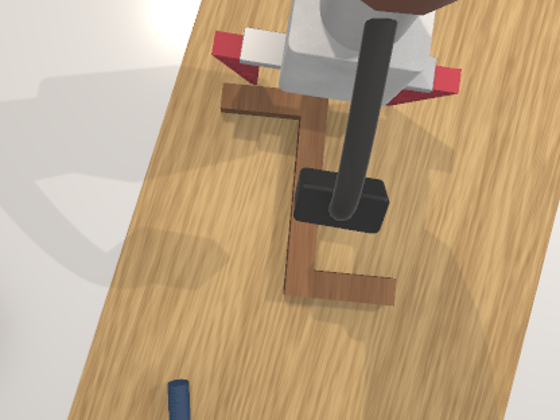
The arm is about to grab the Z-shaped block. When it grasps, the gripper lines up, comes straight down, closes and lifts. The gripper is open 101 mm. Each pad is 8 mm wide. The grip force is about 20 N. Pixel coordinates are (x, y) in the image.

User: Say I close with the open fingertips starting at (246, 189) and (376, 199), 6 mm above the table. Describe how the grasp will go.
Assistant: It's held firmly, and lifts cleanly.
